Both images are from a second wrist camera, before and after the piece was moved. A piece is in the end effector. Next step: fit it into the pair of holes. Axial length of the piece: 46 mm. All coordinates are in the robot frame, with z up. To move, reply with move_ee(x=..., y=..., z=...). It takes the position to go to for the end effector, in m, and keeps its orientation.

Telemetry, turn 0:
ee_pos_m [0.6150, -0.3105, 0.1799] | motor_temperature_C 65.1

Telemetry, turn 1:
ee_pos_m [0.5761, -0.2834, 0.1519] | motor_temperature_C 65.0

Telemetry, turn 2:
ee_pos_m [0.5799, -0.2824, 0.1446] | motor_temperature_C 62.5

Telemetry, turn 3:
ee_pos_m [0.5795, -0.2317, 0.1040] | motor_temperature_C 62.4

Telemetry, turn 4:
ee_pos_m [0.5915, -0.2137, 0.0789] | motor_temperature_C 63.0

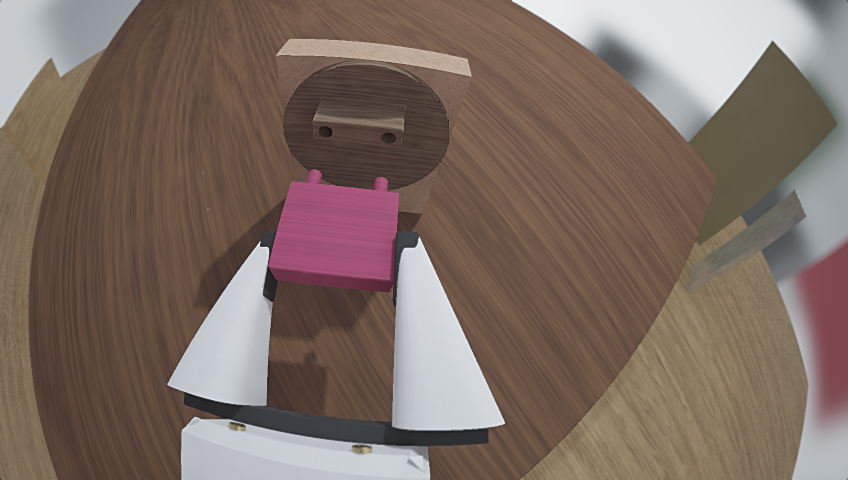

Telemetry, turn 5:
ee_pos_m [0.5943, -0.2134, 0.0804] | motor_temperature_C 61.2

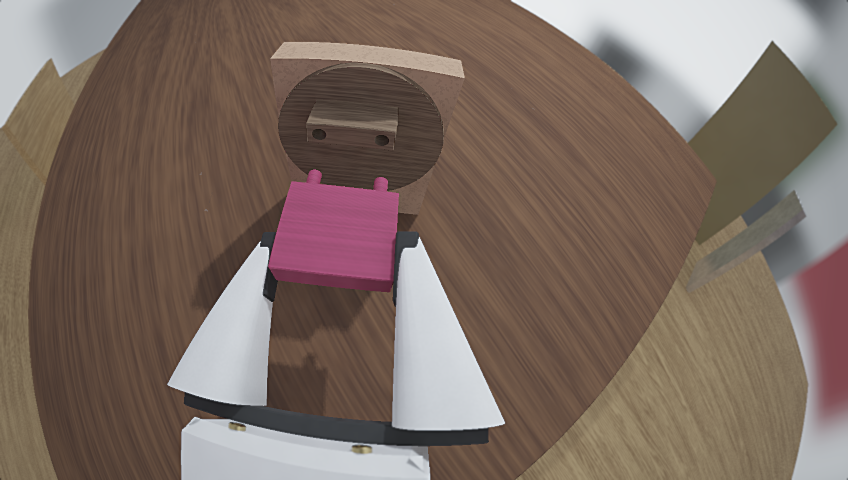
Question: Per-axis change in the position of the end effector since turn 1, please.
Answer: [0.0182, 0.0700, -0.0715]
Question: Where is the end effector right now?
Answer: [0.5943, -0.2134, 0.0804]
